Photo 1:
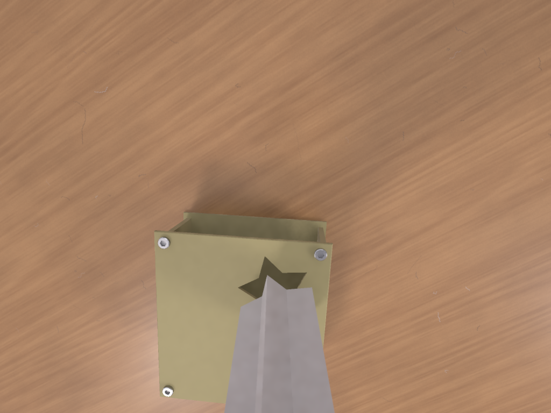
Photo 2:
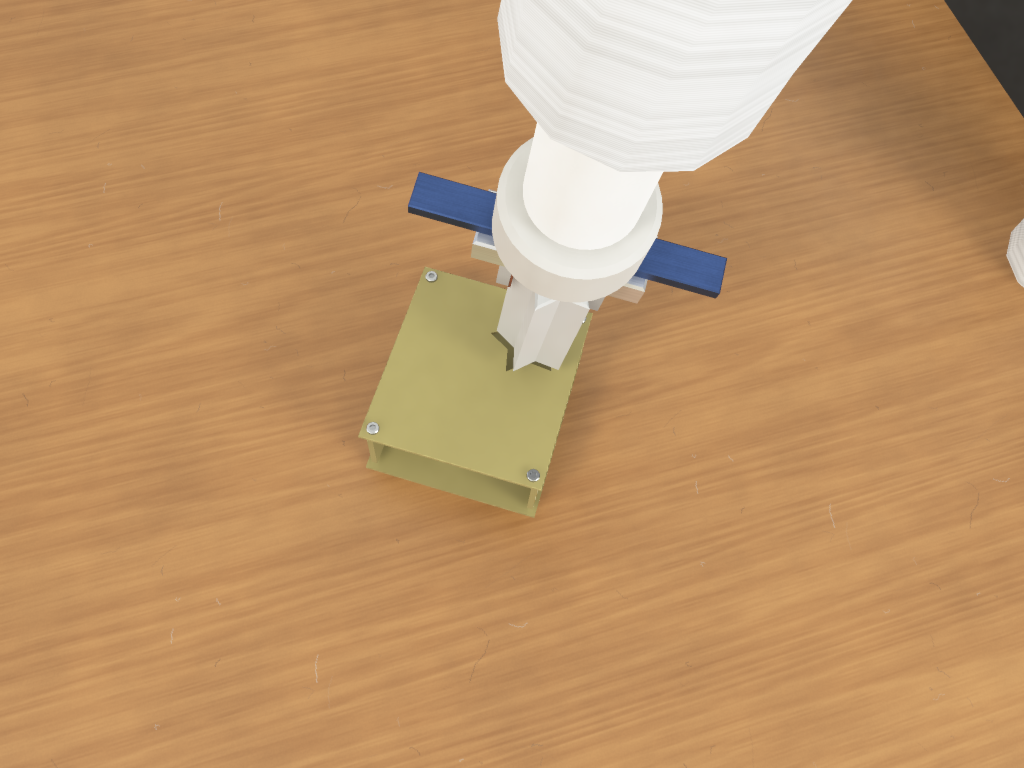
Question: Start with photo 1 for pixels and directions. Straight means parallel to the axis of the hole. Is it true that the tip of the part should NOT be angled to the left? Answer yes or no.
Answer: yes
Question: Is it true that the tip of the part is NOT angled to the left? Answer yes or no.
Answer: no
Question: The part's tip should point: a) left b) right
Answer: b
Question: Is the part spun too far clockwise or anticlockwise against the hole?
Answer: anticlockwise
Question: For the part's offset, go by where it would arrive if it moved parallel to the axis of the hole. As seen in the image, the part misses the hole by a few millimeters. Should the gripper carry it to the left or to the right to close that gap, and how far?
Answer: To the left, 3.5 mm
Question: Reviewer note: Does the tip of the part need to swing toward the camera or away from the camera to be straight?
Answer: The tip needs to swing 8° away from the camera.
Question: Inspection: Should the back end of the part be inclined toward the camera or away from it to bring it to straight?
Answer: The back end should be inclined 8° toward the camera.
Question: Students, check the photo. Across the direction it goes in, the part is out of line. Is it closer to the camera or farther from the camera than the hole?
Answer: Farther
